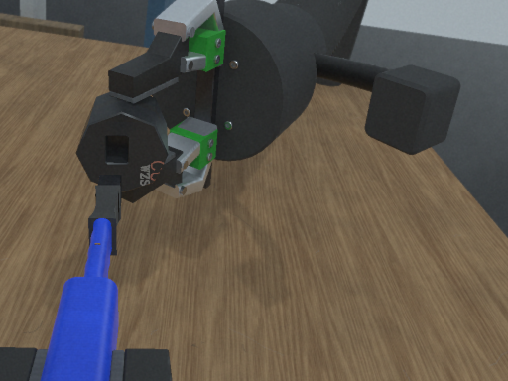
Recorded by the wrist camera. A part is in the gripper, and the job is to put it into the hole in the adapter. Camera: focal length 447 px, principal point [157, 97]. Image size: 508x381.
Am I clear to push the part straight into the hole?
Yes. It's lined up and straight, so slide it straight in.
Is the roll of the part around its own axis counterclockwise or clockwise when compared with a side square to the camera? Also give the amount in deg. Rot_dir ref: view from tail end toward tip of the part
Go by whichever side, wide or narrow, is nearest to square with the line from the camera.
counterclockwise, 9°
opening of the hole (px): [116, 150]
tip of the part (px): [110, 187]
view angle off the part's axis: 34°
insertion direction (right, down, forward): [0.00, -0.39, 0.92]
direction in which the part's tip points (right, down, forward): [0.00, -0.39, 0.92]
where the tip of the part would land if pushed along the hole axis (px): [116, 150]
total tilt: 0°
